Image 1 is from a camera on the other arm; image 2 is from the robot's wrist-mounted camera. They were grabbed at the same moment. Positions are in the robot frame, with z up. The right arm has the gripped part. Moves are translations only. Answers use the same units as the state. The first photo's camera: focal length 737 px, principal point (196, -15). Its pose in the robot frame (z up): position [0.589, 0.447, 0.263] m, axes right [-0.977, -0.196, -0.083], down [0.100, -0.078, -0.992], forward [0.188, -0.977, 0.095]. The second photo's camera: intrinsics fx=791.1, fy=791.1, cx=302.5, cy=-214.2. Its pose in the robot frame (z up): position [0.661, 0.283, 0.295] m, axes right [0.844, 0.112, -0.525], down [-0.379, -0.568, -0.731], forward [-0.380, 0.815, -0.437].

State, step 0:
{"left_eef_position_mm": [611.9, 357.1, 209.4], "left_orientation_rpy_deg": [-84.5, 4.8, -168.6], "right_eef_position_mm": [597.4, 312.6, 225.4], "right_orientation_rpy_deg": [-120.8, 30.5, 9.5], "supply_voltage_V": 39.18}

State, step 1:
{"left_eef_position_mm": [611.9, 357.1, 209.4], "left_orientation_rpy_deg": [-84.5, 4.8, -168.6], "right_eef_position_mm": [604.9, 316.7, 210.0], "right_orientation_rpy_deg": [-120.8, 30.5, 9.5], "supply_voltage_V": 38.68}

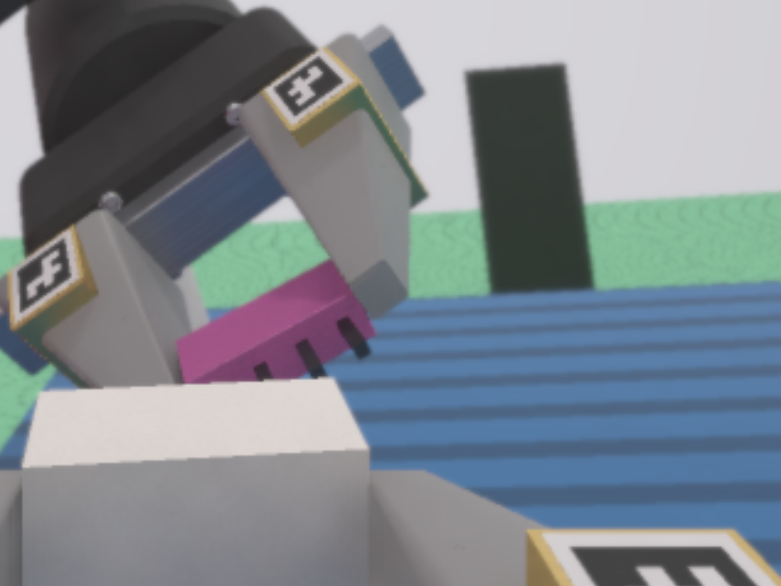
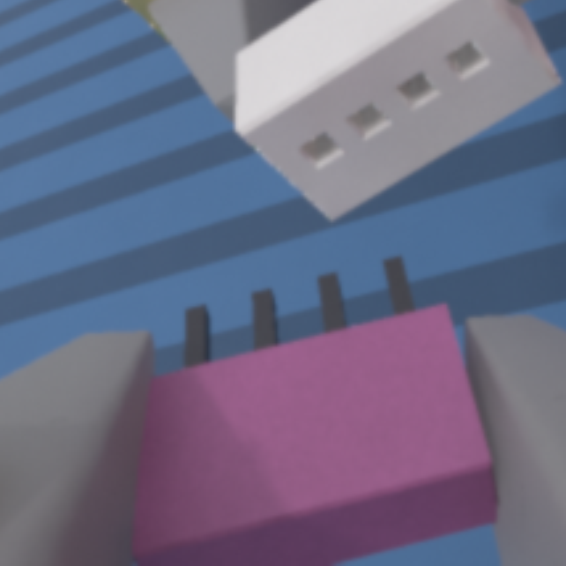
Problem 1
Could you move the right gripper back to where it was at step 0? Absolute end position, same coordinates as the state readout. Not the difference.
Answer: [597.4, 312.6, 225.4]

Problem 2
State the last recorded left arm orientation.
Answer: [-84.5, 4.8, -168.6]

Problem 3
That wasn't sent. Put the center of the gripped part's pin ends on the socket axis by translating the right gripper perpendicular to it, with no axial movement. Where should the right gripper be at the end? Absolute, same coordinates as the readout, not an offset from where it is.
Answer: [622.1, 321.8, 212.1]
